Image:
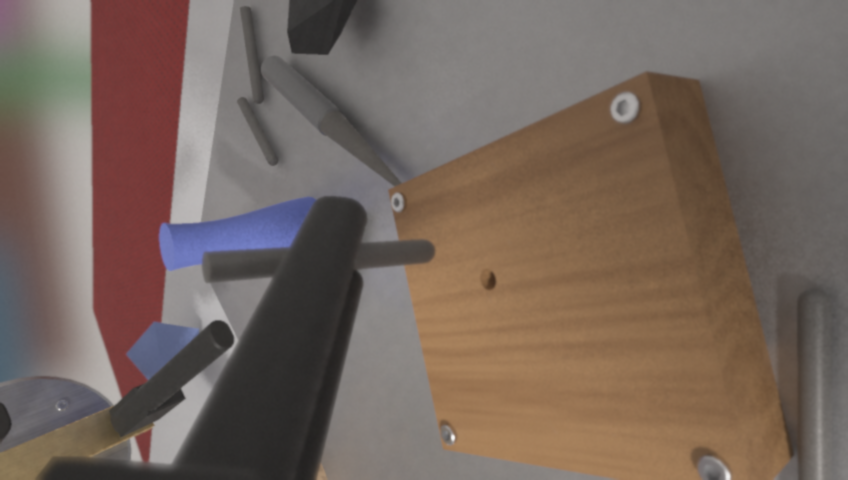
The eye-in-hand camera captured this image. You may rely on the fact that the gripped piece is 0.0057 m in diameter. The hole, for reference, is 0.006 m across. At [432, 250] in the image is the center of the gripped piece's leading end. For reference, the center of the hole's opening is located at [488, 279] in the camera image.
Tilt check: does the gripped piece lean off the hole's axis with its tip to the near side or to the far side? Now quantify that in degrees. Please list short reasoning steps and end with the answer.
Tip at [432, 250]
50 mm back along its center line: [211, 267]
If it were straight, that would be at [218, 288]
The difference has a component of 5.4 px to the far side
At about 1.91 px/mm, that's 5.4 / 1.91 = 2.8 mm
Its back end leans asin(2.8 / 50) = 3° that way, so its tip points to the near side
Answer: 3° to the near side
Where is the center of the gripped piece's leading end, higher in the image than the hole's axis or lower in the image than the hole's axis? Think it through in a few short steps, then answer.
Tip at [432, 250], hole at [488, 279]
Gap along the axis ≈ 22.9 mm
Pushed straight in, it lands at [498, 239]
Its miss has a component of 37.4 px toward the top of the picture
Scale that way ≈ 3.76 px/mm
Offset = 37.4 / 3.76 = 9.9 mm
Answer: Higher
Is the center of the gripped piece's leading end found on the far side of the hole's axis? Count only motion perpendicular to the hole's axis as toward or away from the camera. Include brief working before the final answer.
Tip at [432, 250], hole at [488, 279]
Gap along the axis ≈ 22.9 mm
Pushed straight in, it lands at [498, 239]
Its miss has a component of 18.9 px to the near side
Scale that way ≈ 2.73 px/mm
Offset = 18.9 / 2.73 = 6.9 mm
Answer: No
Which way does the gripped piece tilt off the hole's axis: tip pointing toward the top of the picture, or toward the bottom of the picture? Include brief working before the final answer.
Tip at [432, 250]
50 mm back along its center line: [211, 267]
If it were straight, that would be at [218, 288]
The difference has a component of 23.1 px toward the top of the picture
At about 5.6 px/mm, that's 23.1 / 5.6 = 4.1 mm
Its back end leans asin(4.1 / 50) = 5° that way, so its tip points toward the bottom of the picture
Answer: Down
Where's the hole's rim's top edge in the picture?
[485, 268]
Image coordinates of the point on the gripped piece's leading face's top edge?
[432, 245]
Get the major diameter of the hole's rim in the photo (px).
22
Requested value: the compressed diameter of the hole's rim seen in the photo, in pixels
16
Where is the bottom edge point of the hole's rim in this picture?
[490, 290]
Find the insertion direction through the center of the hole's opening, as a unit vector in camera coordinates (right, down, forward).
[0.76, -0.12, 0.64]
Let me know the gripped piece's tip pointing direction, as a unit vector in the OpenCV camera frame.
[0.81, -0.05, 0.59]
